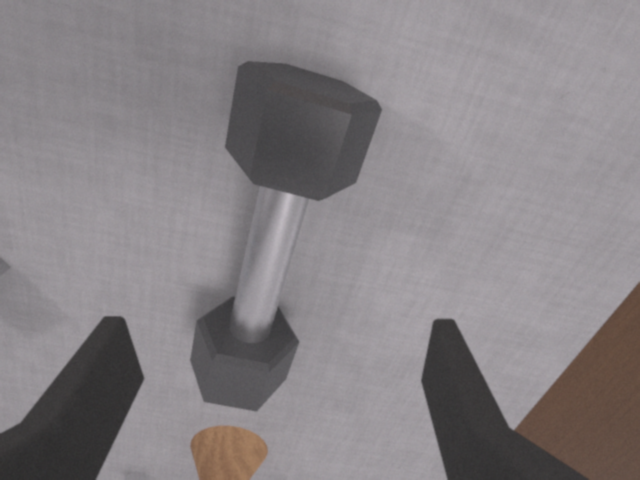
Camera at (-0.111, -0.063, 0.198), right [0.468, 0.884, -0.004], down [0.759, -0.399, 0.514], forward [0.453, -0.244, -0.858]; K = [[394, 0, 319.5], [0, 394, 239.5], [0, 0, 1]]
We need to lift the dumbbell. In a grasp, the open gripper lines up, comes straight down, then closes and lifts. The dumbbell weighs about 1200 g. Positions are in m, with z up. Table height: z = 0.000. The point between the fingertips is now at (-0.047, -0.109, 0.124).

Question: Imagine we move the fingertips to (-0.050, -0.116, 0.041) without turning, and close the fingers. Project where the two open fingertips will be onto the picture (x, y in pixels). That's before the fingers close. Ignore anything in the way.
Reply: (193, 209) and (364, 211)

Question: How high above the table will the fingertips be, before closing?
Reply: 0.041 m

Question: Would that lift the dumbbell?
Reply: No.

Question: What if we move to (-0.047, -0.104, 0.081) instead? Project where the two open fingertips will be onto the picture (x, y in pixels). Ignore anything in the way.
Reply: (195, 252) and (410, 254)

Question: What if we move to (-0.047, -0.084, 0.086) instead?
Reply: (242, 238) and (472, 240)

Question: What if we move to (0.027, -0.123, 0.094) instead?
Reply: (258, 418) and (439, 420)

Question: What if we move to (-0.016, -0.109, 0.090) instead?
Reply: (230, 332) and (434, 334)

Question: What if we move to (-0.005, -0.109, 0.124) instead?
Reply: (227, 435) and (473, 437)

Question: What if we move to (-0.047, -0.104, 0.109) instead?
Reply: (169, 305) and (430, 307)

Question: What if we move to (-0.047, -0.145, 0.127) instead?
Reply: (30, 400) and (303, 402)
